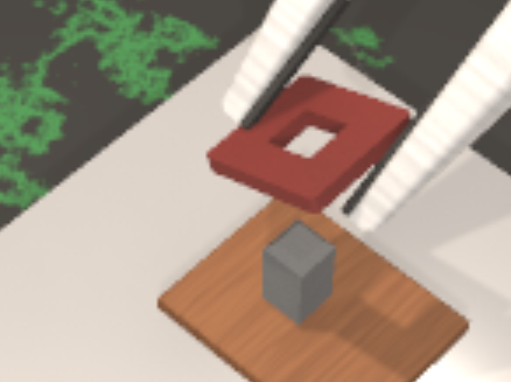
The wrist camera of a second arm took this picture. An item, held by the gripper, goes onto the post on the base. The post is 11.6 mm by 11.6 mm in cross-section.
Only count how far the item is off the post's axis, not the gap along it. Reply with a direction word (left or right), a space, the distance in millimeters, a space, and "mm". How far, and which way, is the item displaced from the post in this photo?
right 1.3 mm
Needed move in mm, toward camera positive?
2.2 mm
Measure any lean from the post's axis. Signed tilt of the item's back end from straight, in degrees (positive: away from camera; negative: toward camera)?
+13°
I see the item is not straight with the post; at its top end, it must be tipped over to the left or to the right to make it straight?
It must be tipped to the right.
